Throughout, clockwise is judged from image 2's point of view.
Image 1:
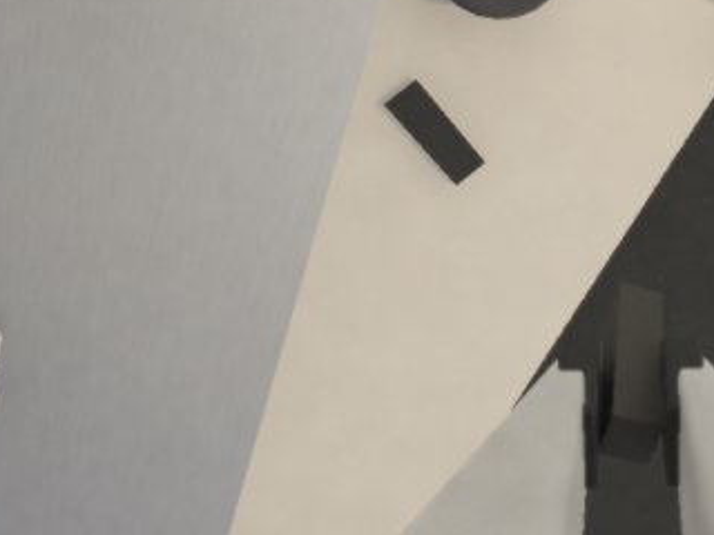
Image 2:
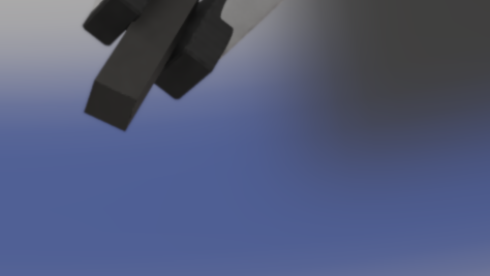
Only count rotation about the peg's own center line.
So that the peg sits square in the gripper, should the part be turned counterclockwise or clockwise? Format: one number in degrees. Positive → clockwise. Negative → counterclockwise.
19
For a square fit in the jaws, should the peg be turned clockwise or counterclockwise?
Clockwise
